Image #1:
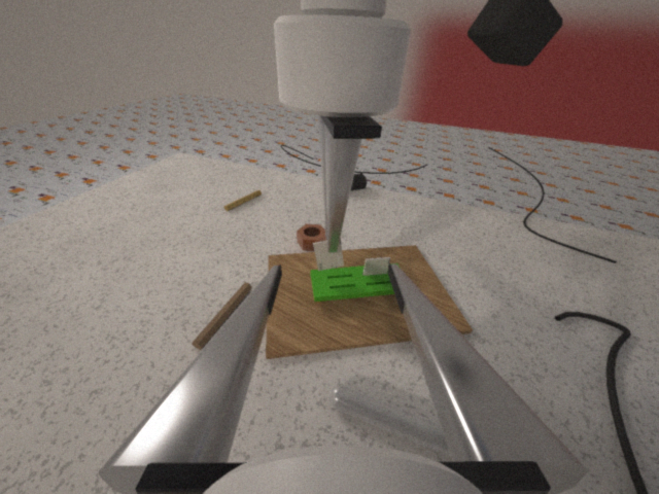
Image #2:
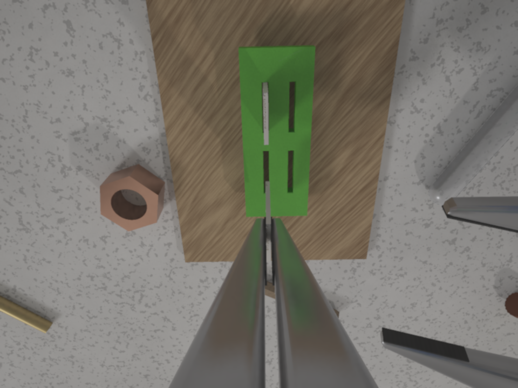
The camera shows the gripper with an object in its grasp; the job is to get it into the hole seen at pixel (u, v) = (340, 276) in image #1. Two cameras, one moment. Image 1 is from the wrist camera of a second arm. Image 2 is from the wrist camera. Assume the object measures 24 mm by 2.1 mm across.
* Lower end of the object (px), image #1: [331, 267]
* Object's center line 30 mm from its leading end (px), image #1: [327, 242]
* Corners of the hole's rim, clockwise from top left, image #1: [327, 276], [352, 274], [353, 276], [327, 278]
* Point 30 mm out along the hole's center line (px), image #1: [342, 252]
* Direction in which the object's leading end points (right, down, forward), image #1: [0.12, 0.77, 0.63]
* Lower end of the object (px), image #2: [267, 199]
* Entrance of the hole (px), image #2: [266, 172]
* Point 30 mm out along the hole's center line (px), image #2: [267, 199]
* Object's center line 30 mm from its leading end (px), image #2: [268, 240]
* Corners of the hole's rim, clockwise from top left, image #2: [263, 151], [268, 151], [269, 193], [263, 193]
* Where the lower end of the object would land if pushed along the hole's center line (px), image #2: [267, 188]
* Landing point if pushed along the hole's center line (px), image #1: [330, 277]
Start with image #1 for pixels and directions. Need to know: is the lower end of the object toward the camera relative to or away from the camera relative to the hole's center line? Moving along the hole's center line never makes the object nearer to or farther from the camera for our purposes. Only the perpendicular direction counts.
Toward
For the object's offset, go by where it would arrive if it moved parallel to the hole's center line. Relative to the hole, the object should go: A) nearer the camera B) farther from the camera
B
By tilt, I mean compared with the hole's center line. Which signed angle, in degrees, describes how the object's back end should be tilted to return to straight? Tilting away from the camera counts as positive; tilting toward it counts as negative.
+1.7°
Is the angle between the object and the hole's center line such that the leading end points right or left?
Right
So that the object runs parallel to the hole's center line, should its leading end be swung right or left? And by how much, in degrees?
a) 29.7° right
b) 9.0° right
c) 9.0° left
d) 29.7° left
c
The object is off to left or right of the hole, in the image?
Left
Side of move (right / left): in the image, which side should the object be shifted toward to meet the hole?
Right
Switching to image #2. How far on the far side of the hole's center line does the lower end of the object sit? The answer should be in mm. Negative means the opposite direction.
10
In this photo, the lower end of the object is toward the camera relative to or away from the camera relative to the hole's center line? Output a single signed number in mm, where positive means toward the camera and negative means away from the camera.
-10
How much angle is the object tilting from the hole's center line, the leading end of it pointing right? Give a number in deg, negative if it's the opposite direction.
0.7
